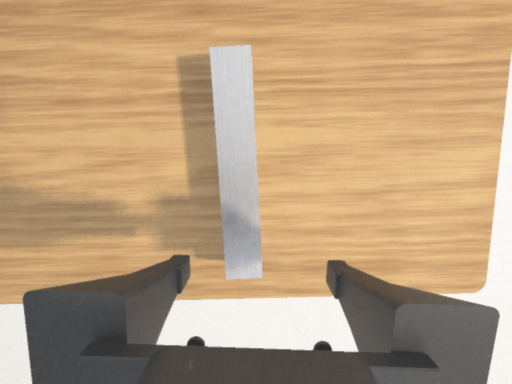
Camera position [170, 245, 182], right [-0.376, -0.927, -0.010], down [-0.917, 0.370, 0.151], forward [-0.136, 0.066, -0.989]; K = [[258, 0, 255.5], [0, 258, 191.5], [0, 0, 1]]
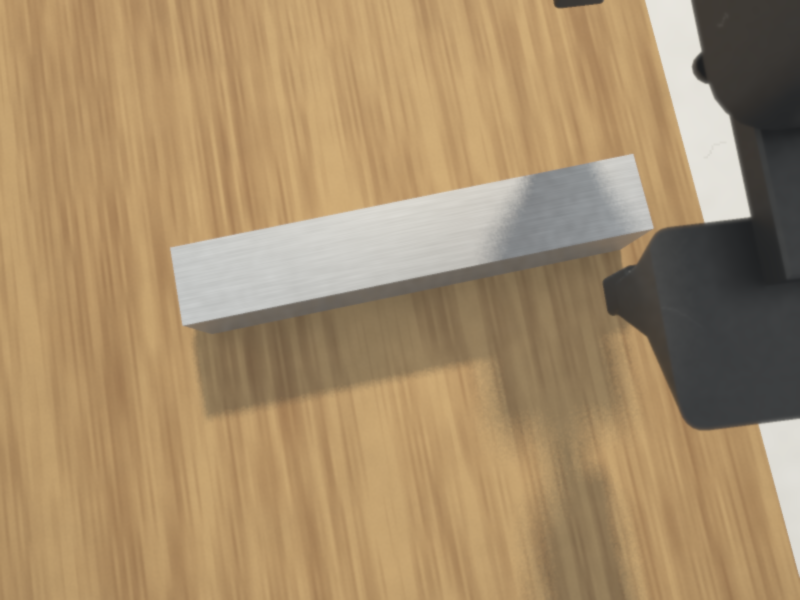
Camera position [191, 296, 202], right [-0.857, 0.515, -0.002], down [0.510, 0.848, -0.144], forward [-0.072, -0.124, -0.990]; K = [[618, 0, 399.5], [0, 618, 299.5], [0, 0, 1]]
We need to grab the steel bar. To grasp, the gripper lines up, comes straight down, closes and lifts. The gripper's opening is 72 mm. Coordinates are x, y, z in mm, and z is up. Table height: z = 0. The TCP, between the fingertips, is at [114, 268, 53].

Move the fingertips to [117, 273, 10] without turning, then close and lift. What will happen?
It swings in the fingers, since they grip too far from its center of mass.
